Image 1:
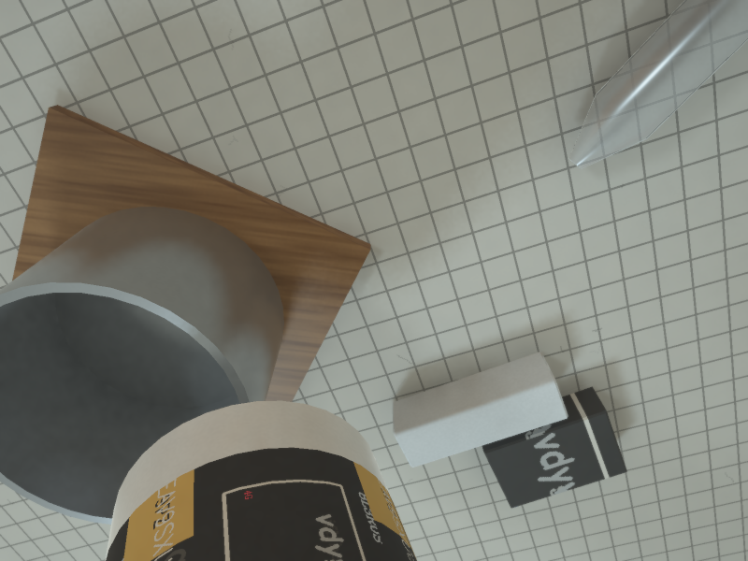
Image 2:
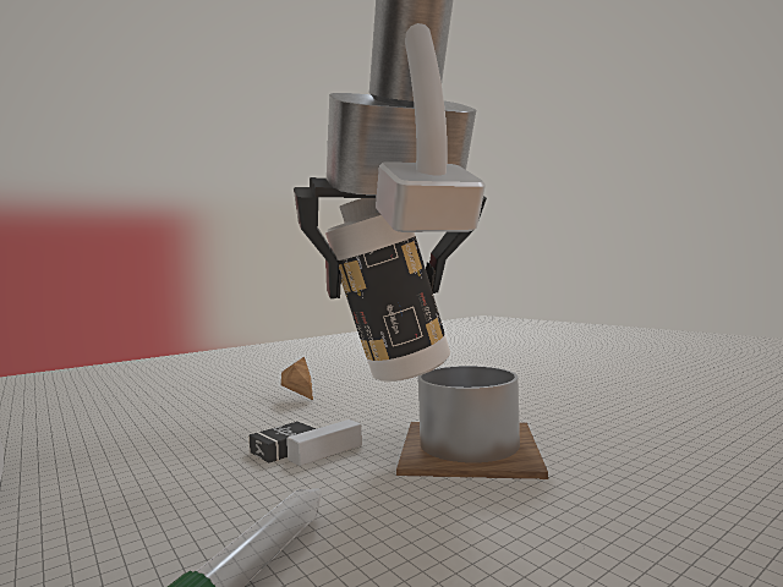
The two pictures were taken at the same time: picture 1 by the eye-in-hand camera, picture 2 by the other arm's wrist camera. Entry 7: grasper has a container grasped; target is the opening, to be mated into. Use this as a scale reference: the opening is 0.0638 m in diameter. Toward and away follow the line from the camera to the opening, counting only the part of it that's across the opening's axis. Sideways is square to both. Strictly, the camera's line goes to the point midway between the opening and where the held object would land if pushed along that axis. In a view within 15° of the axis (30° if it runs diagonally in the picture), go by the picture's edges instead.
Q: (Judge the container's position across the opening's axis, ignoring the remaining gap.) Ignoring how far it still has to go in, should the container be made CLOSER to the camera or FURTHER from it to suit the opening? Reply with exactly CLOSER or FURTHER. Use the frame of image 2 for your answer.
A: CLOSER

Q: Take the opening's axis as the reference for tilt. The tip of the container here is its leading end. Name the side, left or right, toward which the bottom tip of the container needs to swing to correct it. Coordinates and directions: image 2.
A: left

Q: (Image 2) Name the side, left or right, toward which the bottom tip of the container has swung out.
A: right

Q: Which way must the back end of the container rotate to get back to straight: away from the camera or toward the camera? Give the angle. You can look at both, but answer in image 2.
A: Away from the camera, 7°

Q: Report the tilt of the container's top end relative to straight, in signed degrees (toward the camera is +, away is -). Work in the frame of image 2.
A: +7°

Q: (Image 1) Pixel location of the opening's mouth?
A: [101, 418]

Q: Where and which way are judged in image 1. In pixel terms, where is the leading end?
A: [254, 500]

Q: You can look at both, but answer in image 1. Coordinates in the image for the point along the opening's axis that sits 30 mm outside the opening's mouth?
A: [24, 533]

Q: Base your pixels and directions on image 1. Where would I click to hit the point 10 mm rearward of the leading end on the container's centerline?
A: [258, 536]

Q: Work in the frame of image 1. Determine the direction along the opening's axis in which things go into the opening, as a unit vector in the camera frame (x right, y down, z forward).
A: [0.00, -0.44, 0.90]

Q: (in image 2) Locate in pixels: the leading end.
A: [411, 365]

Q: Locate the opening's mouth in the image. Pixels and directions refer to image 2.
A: [467, 375]

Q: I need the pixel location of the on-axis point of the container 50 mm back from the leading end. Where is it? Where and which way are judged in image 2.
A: [390, 298]

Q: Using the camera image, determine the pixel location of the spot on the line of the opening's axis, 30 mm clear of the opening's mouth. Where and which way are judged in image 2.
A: [466, 332]

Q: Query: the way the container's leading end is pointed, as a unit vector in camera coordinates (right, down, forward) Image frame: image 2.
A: [0.30, 0.94, 0.14]

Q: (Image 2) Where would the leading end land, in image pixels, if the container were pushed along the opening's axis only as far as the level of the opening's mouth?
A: [412, 376]

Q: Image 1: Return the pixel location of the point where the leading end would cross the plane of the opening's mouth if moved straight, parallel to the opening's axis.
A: [260, 474]

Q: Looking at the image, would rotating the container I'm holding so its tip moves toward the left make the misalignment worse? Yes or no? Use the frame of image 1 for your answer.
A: Yes

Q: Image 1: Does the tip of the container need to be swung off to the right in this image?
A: Yes.
